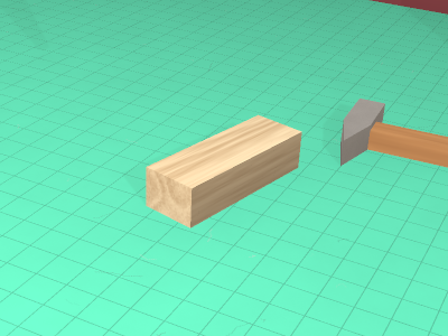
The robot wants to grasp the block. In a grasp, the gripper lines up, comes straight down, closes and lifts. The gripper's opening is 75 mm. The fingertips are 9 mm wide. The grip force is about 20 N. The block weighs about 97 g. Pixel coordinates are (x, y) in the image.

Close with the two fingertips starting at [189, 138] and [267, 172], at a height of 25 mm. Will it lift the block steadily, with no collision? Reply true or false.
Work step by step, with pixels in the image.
Way in: clear.
The fingers overlap it by 6 mm from their tips.
Width at the pads: 41 mm
Once gripped, the pads press on it head-on.
Weight: about 97 g
Center of mass: [227, 167], 1 mm horizontally from the middle of where it's gripped
The pads can hold that.
Answer: true
